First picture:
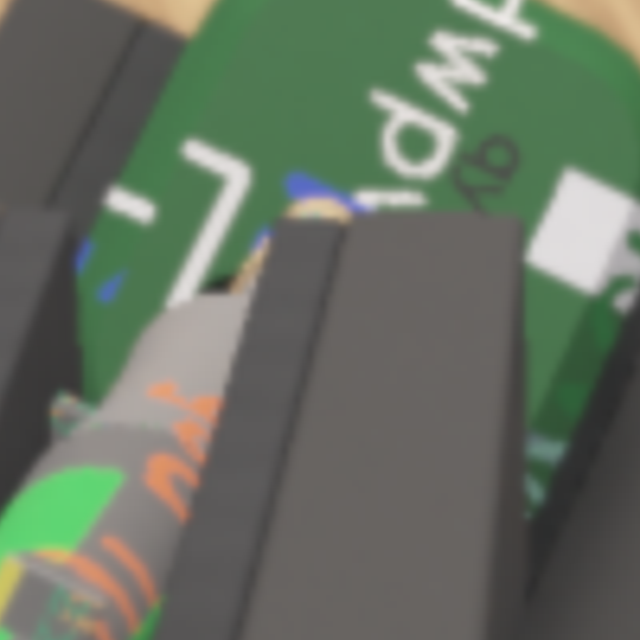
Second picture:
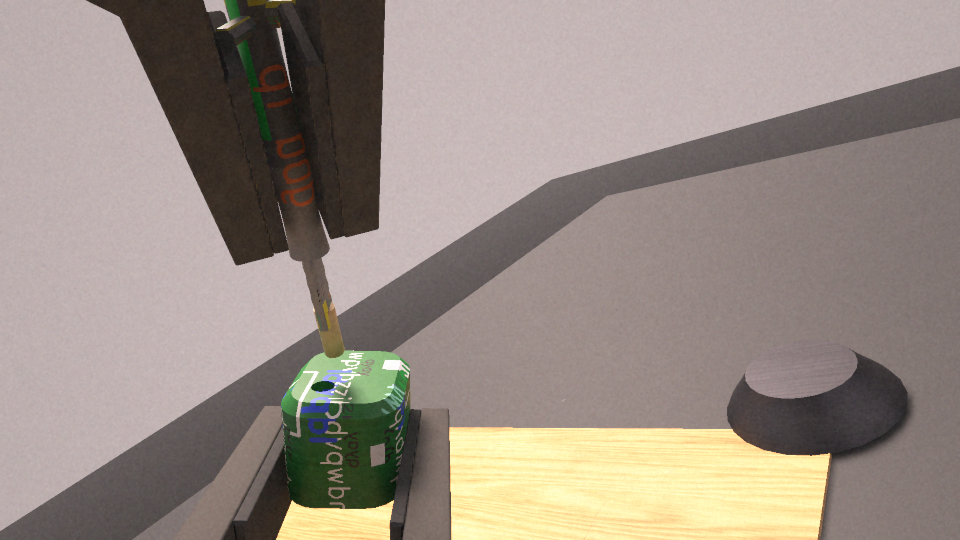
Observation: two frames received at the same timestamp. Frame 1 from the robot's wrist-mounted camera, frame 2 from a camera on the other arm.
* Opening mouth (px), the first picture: (235, 325)
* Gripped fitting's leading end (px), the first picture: (320, 242)
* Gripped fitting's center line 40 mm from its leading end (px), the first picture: (114, 541)
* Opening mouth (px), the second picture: (322, 386)
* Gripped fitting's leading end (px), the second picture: (334, 351)
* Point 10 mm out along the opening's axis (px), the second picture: (320, 336)
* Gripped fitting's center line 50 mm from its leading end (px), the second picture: (268, 86)
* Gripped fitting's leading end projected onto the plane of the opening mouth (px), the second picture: (336, 375)
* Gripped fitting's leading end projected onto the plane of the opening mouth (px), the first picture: (314, 245)

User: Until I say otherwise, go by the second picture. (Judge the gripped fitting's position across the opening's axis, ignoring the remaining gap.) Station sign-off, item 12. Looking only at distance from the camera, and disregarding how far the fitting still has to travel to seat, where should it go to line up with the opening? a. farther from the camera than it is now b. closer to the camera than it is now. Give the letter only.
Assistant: b

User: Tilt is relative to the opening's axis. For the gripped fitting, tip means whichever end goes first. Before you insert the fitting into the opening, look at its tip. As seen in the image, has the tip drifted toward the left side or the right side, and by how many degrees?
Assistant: The right side, 8 degrees

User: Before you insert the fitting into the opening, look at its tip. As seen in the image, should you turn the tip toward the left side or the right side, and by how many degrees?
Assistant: The left side, 8 degrees

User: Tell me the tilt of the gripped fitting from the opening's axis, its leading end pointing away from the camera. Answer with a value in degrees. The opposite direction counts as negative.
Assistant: 16

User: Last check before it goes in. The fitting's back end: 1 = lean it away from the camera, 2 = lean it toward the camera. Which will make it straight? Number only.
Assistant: 1

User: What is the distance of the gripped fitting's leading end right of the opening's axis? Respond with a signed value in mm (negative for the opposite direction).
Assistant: 2.5

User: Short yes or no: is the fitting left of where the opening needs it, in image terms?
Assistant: No
